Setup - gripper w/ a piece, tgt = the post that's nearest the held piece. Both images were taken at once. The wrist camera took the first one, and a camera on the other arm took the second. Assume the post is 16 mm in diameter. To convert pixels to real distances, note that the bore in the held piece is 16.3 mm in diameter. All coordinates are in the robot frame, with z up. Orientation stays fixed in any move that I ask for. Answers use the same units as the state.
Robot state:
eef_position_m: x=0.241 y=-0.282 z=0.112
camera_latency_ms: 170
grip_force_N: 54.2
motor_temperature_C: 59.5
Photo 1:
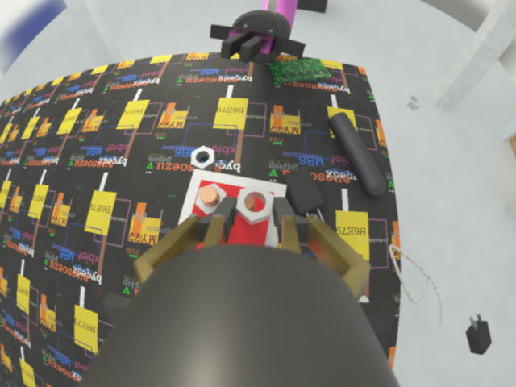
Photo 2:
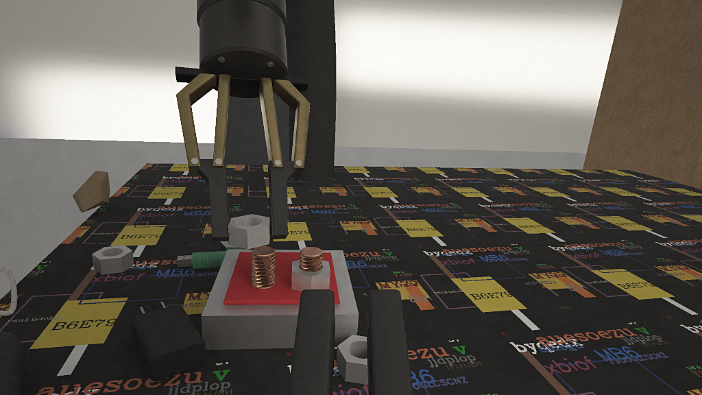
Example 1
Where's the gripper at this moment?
x=0.241 y=-0.282 z=0.112

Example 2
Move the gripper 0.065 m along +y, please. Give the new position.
x=0.241 y=-0.217 z=0.112
